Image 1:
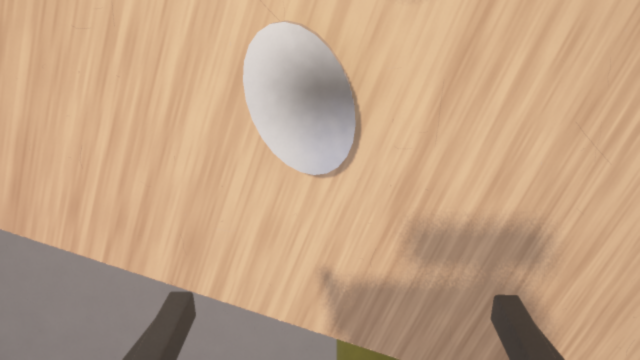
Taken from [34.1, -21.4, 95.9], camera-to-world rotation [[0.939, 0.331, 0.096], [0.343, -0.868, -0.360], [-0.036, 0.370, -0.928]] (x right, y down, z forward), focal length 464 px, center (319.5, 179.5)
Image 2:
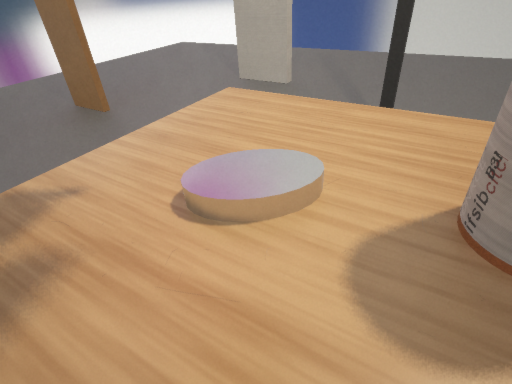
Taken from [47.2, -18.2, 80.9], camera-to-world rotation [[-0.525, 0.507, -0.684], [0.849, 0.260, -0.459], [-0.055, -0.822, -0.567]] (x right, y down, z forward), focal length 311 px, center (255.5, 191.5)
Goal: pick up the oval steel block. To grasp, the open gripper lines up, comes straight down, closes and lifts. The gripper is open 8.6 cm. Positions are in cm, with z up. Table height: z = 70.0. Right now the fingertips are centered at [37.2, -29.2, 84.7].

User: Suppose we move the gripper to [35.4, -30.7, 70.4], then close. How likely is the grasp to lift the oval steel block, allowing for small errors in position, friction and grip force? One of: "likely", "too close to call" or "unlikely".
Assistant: unlikely
